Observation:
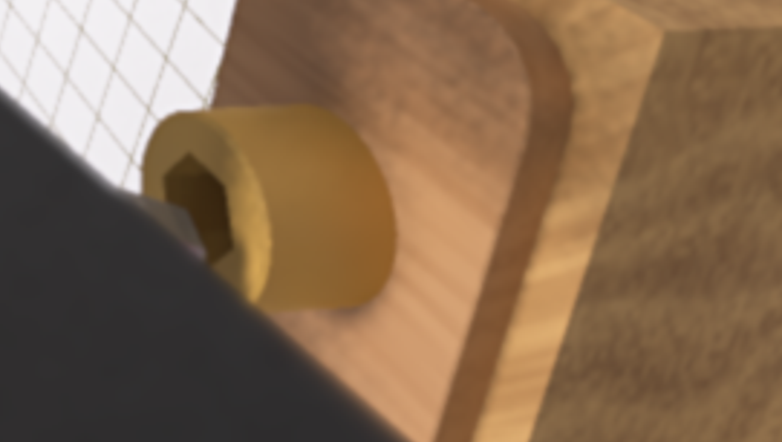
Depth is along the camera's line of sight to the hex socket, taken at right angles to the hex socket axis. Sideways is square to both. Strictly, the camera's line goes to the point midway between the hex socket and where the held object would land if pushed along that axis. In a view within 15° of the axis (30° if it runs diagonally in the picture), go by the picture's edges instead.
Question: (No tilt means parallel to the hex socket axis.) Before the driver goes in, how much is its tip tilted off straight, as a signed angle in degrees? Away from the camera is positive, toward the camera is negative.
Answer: -3°
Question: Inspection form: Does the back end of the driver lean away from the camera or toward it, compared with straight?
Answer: The back end leans 3° away from the camera.
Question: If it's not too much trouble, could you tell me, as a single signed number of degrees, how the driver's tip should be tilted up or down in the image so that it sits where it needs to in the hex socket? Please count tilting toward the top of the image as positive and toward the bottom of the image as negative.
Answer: +21°
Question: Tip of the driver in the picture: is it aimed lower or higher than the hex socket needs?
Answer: lower
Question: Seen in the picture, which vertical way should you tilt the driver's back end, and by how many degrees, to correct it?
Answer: Down, 21°
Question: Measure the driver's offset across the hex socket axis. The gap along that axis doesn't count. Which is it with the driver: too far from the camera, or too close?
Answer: Too close to the camera, 1 mm.
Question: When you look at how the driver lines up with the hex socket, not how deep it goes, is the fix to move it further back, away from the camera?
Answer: Yes
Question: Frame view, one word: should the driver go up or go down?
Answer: up
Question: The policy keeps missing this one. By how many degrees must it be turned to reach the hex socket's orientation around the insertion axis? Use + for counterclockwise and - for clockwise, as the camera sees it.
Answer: 7°
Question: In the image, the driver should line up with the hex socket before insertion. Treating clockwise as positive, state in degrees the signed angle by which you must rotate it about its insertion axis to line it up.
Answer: -7°
